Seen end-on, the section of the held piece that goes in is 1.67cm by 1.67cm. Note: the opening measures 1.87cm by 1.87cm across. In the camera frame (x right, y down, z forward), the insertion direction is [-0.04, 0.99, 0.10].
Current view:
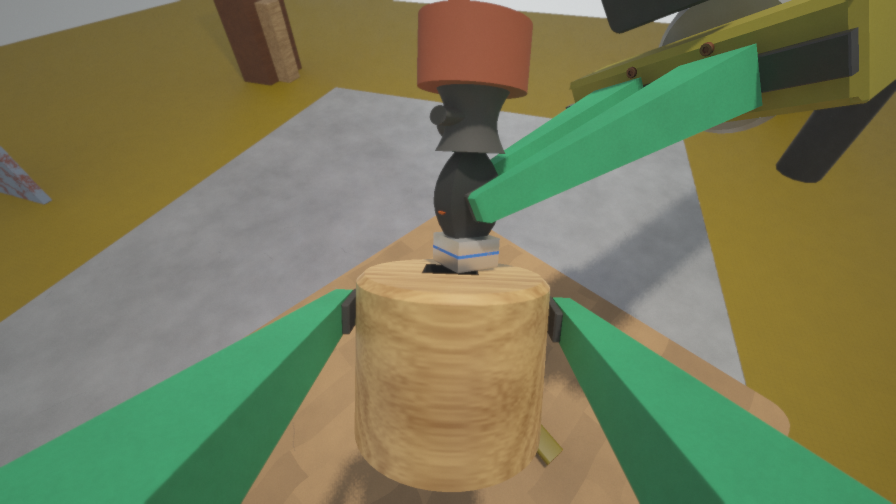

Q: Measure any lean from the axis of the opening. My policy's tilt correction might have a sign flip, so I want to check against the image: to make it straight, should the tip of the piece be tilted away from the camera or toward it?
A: The tip should be tilted toward the camera.
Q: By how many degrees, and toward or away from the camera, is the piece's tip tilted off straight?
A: 7.4 degrees, away from the camera.
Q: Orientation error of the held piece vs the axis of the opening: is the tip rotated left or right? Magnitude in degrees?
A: 0.4° left
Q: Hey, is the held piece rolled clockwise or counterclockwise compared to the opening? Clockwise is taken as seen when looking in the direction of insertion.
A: Counterclockwise
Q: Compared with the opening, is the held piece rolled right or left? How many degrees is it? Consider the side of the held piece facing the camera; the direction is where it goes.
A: 32.7° right
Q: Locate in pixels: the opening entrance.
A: (450, 269)
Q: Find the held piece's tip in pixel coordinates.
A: (464, 263)
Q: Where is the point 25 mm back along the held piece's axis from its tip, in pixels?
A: (468, 193)
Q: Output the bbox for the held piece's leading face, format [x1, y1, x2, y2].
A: [434, 256, 496, 273]
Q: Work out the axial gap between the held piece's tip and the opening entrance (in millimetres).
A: 1.5
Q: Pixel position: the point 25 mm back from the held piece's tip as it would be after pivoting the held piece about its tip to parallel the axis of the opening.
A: (467, 193)
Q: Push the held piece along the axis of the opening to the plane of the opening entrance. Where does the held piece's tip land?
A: (464, 268)
